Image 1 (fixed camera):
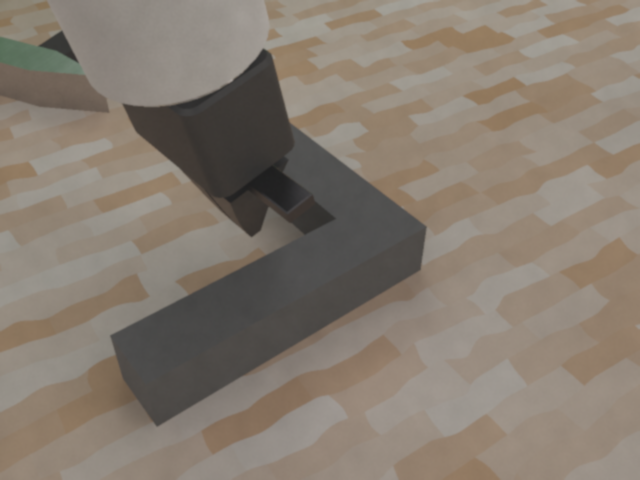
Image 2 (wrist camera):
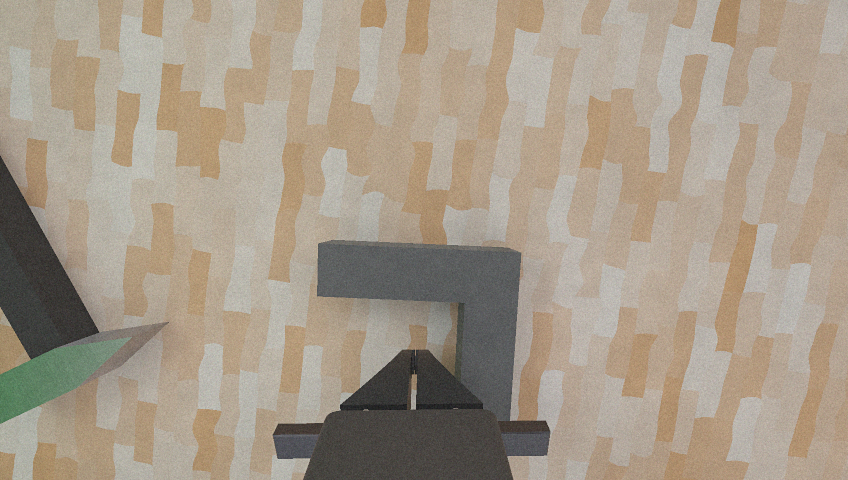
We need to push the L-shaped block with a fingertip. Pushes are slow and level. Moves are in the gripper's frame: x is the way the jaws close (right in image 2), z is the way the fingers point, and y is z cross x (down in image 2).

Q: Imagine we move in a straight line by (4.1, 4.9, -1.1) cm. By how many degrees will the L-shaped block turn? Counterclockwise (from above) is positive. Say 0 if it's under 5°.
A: 15

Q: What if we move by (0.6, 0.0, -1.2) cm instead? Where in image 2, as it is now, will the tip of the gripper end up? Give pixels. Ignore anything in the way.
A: (426, 367)

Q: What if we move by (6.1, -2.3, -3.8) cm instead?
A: (553, 361)
